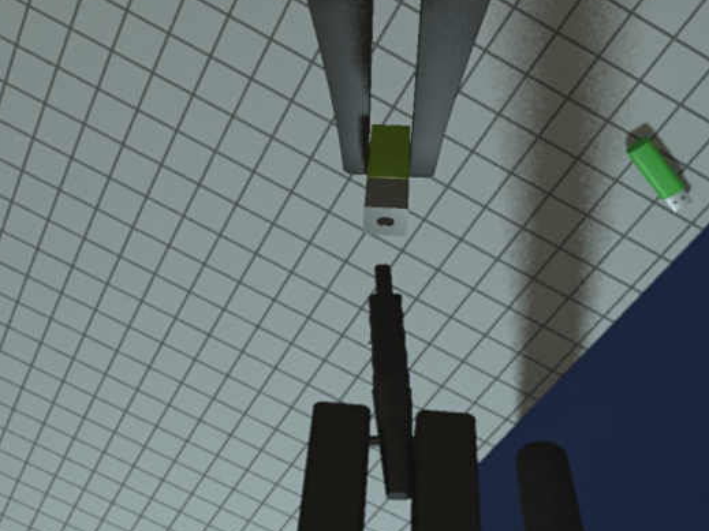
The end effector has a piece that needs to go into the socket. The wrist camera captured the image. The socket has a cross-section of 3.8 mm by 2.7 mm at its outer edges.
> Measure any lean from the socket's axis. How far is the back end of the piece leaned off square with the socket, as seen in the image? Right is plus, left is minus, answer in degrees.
5.8°
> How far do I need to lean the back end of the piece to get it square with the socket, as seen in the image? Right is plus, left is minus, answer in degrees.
-5.8°
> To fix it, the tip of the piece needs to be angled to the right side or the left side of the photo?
It needs to be angled to the right side.
